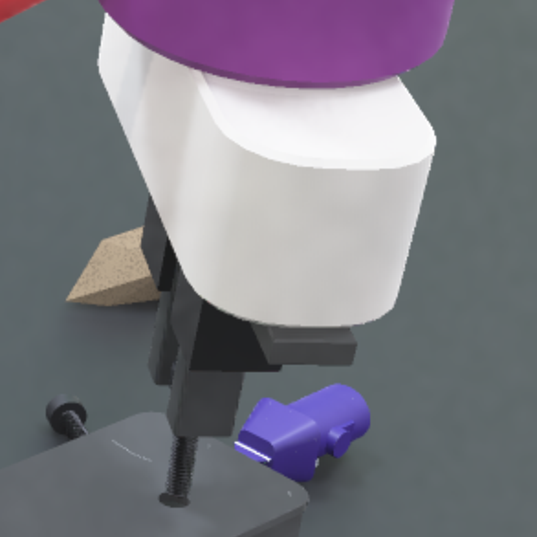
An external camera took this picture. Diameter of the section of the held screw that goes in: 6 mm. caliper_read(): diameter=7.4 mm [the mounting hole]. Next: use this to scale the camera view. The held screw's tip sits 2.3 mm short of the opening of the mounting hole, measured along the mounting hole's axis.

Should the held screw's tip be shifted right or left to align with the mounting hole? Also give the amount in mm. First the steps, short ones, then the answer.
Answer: Lower end at (177, 491), mounting hole at (173, 499)
Gap along the axis ≈ 2.3 mm
Pushed straight in, it lands at (176, 499)
Its miss has a component of 2.4 px right
Scale that way ≈ 4.29 px/mm
Offset = 2.4 / 4.29 = 0.6 mm
Final answer: 0.6 mm left
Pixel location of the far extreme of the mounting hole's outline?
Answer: (175, 492)
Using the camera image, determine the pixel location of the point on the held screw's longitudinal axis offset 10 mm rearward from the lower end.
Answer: (183, 455)
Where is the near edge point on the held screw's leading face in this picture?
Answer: (176, 497)
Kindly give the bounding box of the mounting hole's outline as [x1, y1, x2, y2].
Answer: [158, 491, 189, 508]
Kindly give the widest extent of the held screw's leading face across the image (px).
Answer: 25
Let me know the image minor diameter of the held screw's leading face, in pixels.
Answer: 12
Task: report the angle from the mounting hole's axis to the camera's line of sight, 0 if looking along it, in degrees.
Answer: 60
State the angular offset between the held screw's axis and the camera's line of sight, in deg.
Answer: 60
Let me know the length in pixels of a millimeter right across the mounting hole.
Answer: 4.3
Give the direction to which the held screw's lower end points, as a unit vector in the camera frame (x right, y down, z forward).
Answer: [-0.04, 0.89, 0.46]
